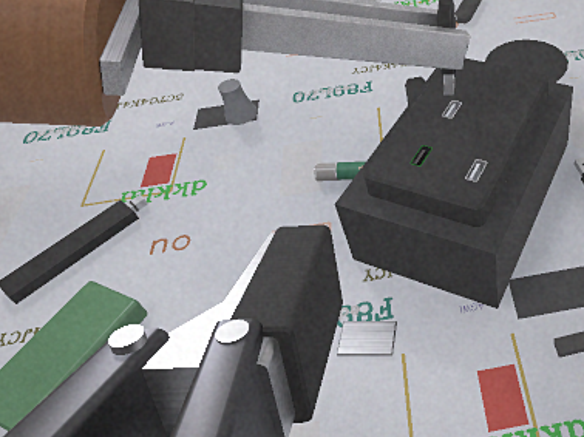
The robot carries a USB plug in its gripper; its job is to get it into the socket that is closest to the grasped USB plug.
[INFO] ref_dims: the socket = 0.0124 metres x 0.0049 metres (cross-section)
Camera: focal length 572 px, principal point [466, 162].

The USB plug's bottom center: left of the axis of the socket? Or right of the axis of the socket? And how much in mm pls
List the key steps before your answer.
Bottom at [450, 88], socket at [452, 109]
Gap along the axis ≈ 13.2 mm
Pushed straight in, it lands at [452, 109]
Its miss has a component of 0.0 px left
Scale that way ≈ 1.99 px/mm
Offset = 0.0 / 1.99 = 0.0 mm
Final answer: 0.0 mm
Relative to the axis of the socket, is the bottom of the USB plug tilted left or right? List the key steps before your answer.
Bottom at [450, 88]
30 mm back along its center line: [447, 32]
If it were straight, that would be at [444, 35]
The difference has a component of 2.4 px right
At about 2.23 px/mm, that's 2.4 / 2.23 = 1.1 mm
Its top leans asin(1.1 / 30) = 2° that way, so its bottom points left
Final answer: left
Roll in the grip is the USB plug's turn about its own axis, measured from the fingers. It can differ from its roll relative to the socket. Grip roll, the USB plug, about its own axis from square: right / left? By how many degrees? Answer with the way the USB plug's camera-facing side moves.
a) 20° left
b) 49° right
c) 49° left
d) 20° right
a
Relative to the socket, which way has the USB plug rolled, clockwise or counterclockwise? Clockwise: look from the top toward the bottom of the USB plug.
counterclockwise
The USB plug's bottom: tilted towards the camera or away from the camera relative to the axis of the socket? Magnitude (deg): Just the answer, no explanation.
towards, 4°
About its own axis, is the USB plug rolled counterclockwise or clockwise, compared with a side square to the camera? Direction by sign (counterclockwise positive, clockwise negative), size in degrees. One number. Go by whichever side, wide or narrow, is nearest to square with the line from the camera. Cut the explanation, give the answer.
-6
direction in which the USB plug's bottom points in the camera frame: [0.03, 0.75, 0.66]
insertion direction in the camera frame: [0.06, 0.70, 0.71]
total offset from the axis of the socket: 0.0 mm
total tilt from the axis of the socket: 4°
